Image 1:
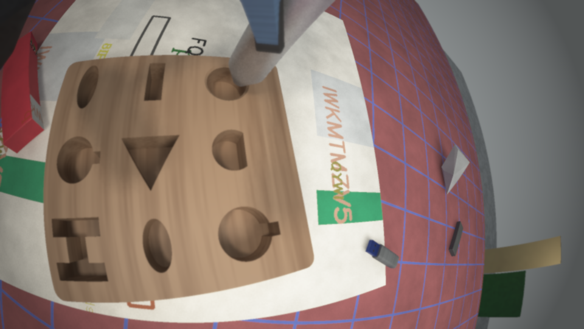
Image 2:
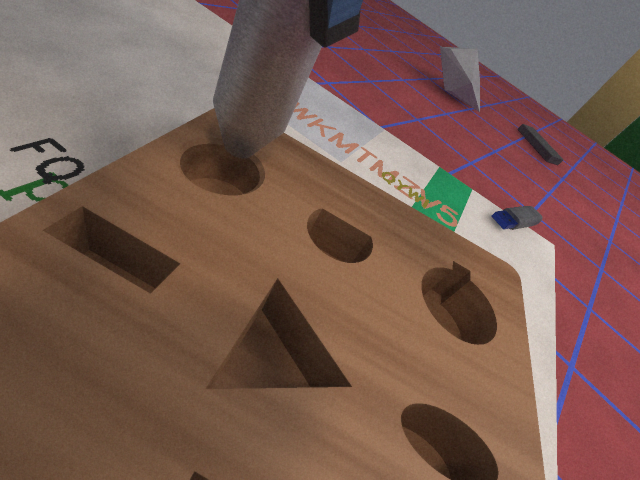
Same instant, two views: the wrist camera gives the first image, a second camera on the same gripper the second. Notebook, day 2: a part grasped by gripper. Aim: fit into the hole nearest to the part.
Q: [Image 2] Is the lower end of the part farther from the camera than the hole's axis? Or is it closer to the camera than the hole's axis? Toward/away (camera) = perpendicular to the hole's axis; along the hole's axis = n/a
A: Farther
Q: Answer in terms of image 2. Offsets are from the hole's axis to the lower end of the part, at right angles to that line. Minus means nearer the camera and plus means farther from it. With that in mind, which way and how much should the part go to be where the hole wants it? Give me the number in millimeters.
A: -7 mm
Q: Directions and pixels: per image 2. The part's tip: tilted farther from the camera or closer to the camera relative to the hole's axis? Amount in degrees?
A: Closer, 3 degrees
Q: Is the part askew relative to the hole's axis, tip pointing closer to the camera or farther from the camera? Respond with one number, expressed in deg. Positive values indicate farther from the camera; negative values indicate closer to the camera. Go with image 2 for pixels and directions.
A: -3
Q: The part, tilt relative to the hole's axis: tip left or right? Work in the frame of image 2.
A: Left
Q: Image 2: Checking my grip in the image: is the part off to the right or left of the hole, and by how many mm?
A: Right, 4 mm
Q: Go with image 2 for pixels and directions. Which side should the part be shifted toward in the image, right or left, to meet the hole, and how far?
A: Left, 4 mm
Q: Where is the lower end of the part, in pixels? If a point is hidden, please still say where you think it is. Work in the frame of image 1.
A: x=239, y=80
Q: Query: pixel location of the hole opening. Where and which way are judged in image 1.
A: x=227, y=81
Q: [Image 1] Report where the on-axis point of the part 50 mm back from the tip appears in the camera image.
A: x=272, y=31
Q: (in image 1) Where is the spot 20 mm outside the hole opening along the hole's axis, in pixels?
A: x=234, y=63
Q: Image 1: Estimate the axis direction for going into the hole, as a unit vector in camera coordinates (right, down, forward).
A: [-0.44, 0.28, 0.85]
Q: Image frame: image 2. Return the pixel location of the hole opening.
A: x=222, y=164
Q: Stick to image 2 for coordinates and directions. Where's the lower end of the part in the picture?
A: x=238, y=149
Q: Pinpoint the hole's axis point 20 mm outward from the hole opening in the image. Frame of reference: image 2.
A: x=232, y=117
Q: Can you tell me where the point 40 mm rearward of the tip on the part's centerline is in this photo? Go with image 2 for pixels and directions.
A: x=274, y=44
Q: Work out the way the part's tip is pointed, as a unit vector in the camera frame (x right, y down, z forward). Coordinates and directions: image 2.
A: [-0.44, 0.65, 0.62]
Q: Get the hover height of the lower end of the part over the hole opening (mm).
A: 4 mm
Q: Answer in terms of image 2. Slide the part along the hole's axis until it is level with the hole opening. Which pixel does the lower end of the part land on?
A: x=236, y=157
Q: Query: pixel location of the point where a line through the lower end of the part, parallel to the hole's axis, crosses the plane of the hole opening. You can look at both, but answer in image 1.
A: x=238, y=83
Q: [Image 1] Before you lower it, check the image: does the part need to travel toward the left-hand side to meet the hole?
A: Yes
